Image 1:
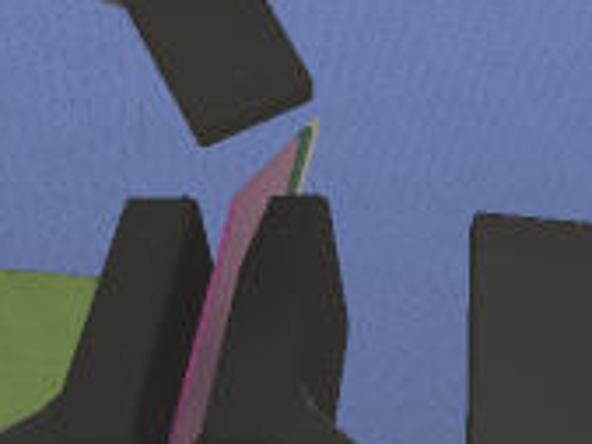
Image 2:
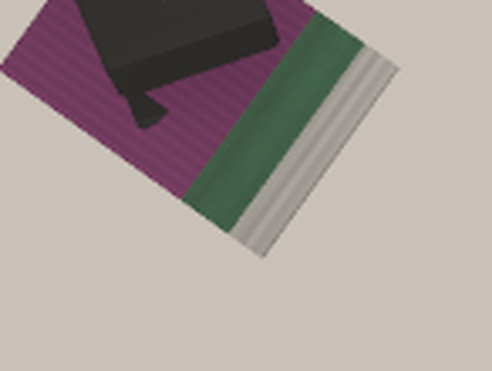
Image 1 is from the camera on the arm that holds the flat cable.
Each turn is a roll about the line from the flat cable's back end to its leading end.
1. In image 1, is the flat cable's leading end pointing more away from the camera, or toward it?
Away

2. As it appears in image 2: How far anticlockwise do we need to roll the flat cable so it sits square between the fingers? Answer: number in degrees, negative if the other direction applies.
-18
